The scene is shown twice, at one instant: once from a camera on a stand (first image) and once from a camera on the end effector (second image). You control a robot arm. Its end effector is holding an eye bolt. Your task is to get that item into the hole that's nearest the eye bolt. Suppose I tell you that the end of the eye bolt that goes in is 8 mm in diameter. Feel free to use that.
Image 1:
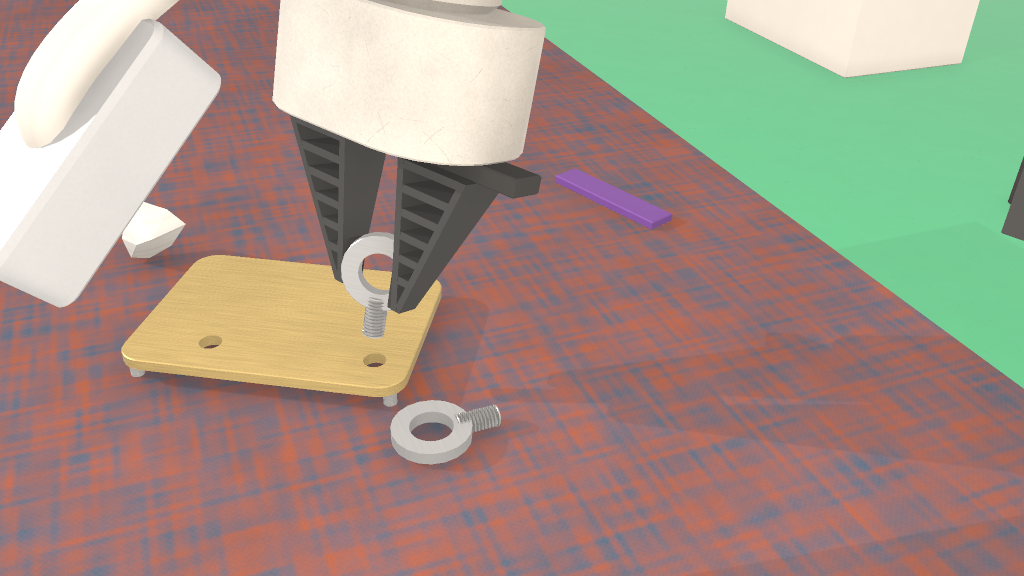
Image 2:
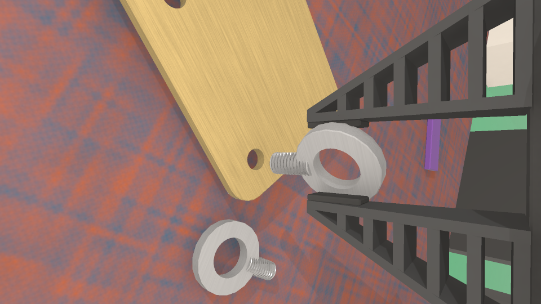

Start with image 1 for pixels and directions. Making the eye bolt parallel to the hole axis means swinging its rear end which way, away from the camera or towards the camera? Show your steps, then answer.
If it were straight, the eye bolt would be seen about 55° from end-on
It's seen about 64° from end-on
Its rear end leans 64 - 55 = 9° away from the camera, so its leading end points towards the camera
Final answer: towards

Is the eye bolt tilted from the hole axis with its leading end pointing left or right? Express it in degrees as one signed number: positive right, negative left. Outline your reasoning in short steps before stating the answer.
Leading end at (373, 334)
30 mm back along its center line: (383, 256)
If it were straight, that would be at (368, 261)
The difference has a component of 15.7 px right
At about 2.95 px/mm, that's 15.7 / 2.95 = 5.3 mm
Its rear end leans asin(5.3 / 30) = 10° that way, so its leading end points left
Final answer: -10

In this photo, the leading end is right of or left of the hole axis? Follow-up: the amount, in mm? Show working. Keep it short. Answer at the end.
Leading end at (373, 334), hole at (374, 360)
Gap along the axis ≈ 12.6 mm
Pushed straight in, it lands at (374, 362)
Its miss has a component of 0.0 px right
Scale that way ≈ 2.77 px/mm
Offset = 0.0 / 2.77 = 0.0 mm
Final answer: 0.0 mm

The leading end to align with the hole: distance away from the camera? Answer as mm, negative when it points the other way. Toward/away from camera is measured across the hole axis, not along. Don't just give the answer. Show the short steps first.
Image 1: leading end at (373, 334), hole at (374, 360)
Image 2: leading end at (275, 162), hole at (255, 159)
Let g be the gap along the axis, d the offset away from image 1's camera, and s the offset to the right in image 1
s ≈ 0.0 mm
In image 1 it looks 9.3 mm out along the axis: 0.8 g + 0.59 d = 9.3
In image 2 it looks 1.1 mm across the axis (down is positive): -0.79 d + 0.62 s = 1.1
Solving: g = 12.7 mm, d = -1.4 mm
Final answer: 1.4
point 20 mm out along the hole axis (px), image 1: (371, 314)
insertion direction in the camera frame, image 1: [-0.03, 0.84, 0.53]
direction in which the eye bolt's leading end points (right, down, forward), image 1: [-0.18, 0.91, 0.37]
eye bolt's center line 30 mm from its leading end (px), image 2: (356, 165)
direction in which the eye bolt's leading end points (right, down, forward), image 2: [-0.80, -0.01, 0.59]
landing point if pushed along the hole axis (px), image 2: (254, 162)
